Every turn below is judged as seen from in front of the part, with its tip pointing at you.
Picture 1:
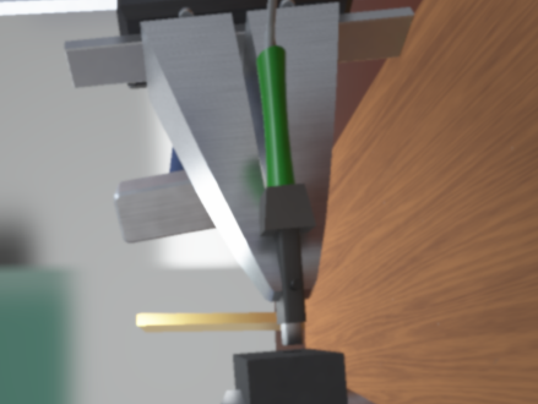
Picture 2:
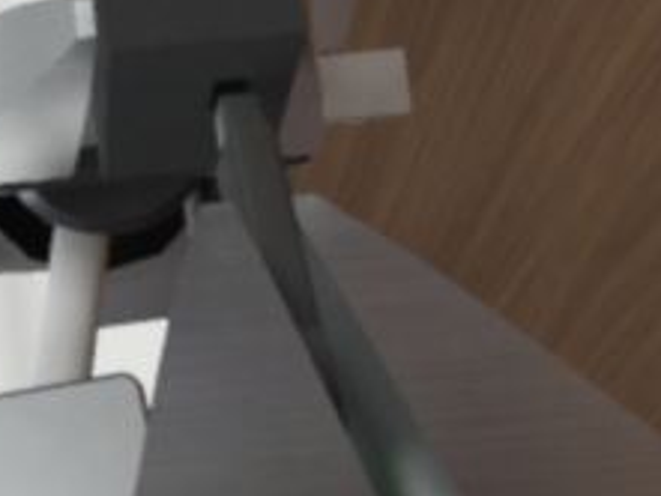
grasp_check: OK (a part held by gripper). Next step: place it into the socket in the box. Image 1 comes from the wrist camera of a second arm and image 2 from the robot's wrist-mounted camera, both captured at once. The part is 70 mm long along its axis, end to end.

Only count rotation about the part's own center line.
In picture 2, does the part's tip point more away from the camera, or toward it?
away
